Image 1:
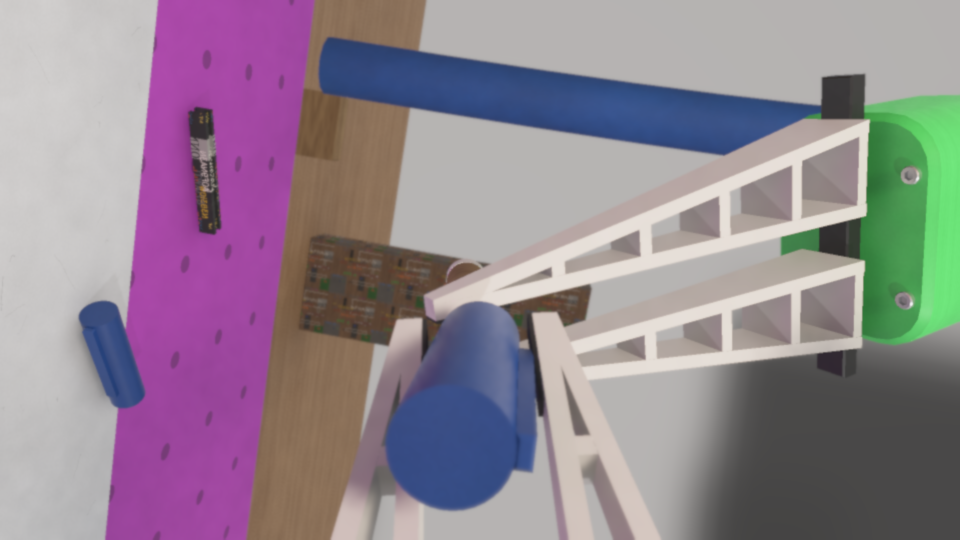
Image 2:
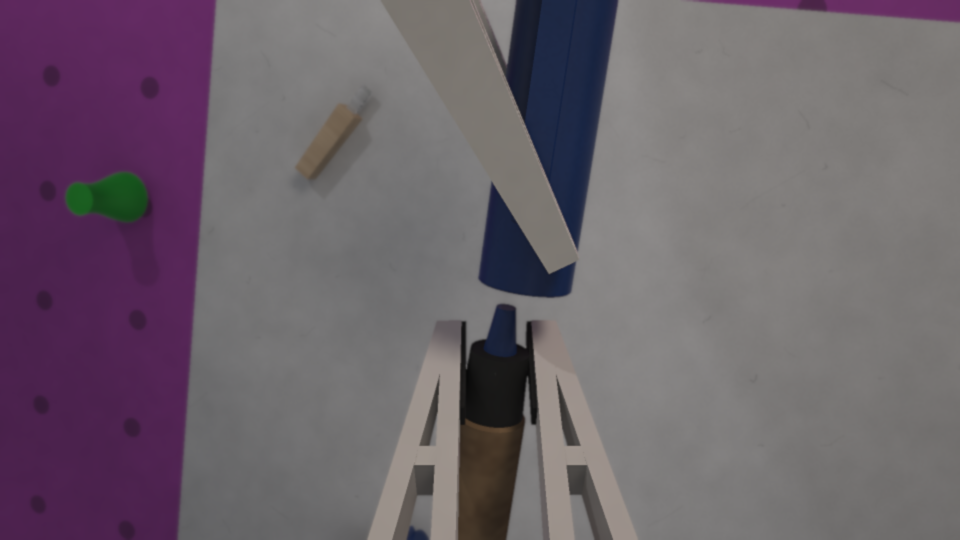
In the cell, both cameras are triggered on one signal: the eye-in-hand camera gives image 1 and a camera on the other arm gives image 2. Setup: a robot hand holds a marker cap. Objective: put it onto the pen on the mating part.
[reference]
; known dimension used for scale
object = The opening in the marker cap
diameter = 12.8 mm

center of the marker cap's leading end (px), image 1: (479, 340)
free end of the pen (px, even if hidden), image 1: (471, 347)
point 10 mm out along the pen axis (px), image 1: (472, 360)
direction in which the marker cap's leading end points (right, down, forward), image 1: [0.06, -0.14, 0.99]
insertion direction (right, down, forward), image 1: [-0.03, -0.13, 0.99]
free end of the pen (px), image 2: (506, 307)
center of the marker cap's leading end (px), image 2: (524, 285)
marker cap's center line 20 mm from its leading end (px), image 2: (542, 164)
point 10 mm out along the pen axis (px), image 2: (514, 250)
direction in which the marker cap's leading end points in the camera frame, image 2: [-0.13, 0.97, 0.19]
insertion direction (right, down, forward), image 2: [-0.13, 0.95, 0.27]
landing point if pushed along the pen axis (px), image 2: (520, 311)
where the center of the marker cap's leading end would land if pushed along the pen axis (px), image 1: (478, 335)
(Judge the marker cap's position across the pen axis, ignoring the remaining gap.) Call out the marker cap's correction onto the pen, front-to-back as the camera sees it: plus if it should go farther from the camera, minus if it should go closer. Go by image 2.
+1 mm
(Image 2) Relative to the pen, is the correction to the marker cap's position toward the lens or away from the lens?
Away from the lens
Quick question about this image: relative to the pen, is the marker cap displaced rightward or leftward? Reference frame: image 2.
It's displaced rightward.
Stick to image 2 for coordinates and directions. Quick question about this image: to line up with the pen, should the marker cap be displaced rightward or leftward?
It should be displaced leftward.
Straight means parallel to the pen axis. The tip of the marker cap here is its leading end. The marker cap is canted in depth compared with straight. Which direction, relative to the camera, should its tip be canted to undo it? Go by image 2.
Away from the camera
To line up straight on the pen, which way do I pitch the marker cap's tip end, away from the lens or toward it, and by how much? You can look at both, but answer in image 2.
Away from the lens, 5°
